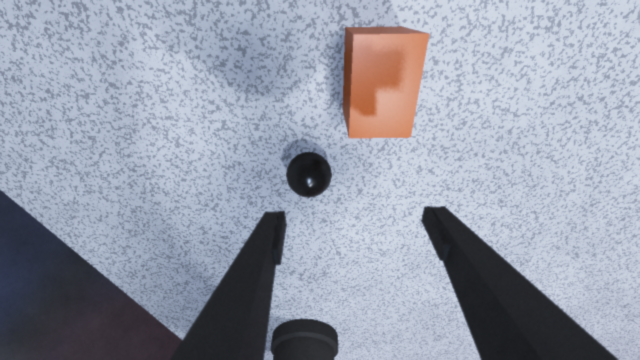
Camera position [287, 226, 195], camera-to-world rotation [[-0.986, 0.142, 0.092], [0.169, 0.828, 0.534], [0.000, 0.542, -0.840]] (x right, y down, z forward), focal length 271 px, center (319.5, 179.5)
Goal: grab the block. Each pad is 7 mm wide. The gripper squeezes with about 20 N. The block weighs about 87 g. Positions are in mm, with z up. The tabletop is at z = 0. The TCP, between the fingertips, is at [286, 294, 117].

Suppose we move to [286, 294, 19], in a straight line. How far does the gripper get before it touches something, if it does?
About 66 mm

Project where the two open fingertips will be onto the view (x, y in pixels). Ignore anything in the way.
[301, 122] and [376, 119]

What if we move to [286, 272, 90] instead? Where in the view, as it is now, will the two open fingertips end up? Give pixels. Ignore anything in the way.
[280, 135] and [403, 130]

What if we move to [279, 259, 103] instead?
[285, 115] and [432, 109]

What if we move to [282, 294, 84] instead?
[300, 170] and [407, 167]

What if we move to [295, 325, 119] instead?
[282, 277] and [400, 274]

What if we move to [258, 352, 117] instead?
[370, 301] and [476, 298]

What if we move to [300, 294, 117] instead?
[251, 222] and [385, 218]
